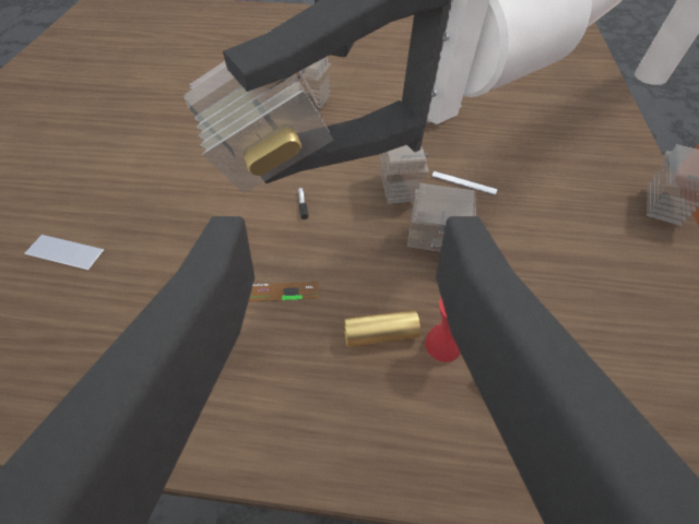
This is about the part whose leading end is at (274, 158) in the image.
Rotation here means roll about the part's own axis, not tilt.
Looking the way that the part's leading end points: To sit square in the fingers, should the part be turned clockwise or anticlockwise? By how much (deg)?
24.2° anticlockwise

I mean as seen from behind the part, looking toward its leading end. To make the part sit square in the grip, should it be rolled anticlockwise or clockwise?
anticlockwise

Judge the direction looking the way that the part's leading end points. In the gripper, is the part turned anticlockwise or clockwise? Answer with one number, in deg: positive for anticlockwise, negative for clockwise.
-24.2
